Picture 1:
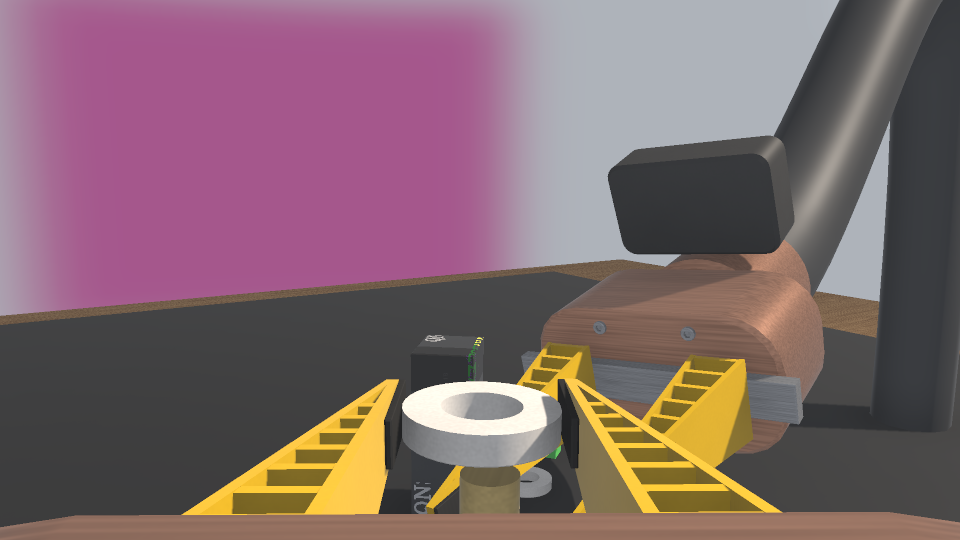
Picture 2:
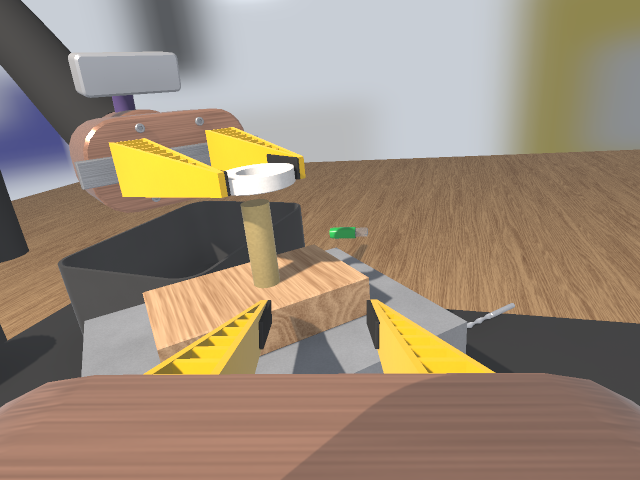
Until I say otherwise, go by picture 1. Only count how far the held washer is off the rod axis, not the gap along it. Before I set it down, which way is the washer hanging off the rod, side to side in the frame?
Left

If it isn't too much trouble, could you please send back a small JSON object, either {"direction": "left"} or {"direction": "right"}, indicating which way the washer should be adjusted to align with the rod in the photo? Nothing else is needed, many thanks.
{"direction": "right"}

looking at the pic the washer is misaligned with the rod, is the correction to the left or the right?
to the right

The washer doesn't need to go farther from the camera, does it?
No, it doesn't.

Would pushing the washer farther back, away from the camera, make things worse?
Yes
